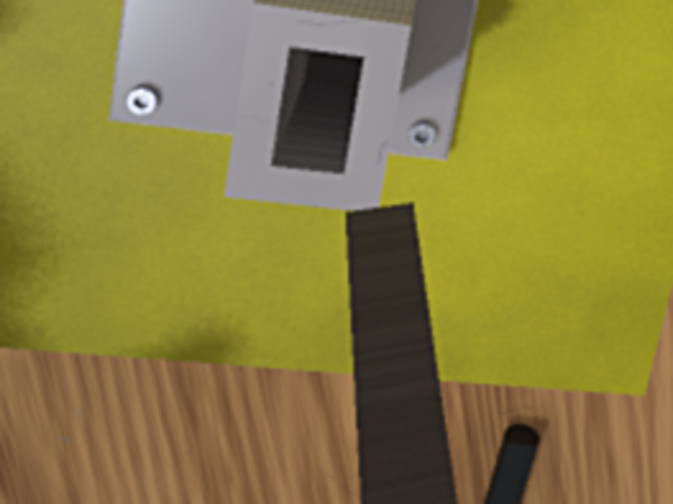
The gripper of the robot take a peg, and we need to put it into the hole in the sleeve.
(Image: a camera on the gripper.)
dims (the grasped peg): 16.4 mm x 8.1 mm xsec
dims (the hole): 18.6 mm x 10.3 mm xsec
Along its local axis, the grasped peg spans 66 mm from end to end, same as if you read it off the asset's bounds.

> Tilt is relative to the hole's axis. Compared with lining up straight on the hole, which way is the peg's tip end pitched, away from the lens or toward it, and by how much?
Toward the lens, 6°
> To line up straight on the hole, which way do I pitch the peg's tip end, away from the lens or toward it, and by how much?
Away from the lens, 6°
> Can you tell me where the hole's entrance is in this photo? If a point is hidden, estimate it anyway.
(317, 111)
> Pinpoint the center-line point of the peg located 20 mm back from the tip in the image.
(393, 382)
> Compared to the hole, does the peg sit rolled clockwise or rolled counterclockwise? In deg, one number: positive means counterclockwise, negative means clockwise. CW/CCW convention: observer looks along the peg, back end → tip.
11
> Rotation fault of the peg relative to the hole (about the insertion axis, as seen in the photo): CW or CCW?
CCW
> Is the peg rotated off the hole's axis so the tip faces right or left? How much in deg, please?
10 degrees left
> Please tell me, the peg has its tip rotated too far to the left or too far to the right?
Too far to the left.
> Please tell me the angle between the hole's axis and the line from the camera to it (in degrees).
27
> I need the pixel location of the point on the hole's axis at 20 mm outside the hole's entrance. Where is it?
(292, 184)
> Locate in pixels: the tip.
(381, 255)
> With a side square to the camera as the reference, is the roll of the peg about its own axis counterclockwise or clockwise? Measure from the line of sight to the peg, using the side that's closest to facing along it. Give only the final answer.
Clockwise
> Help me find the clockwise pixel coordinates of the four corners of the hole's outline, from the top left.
(289, 46), (364, 56), (344, 174), (270, 166)
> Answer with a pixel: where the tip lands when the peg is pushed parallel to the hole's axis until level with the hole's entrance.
(395, 168)
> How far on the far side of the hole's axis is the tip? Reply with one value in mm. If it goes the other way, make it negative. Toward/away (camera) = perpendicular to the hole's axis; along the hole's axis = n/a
6.6
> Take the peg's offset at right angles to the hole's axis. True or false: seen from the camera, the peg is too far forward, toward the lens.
False
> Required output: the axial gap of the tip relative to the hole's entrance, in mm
22.0
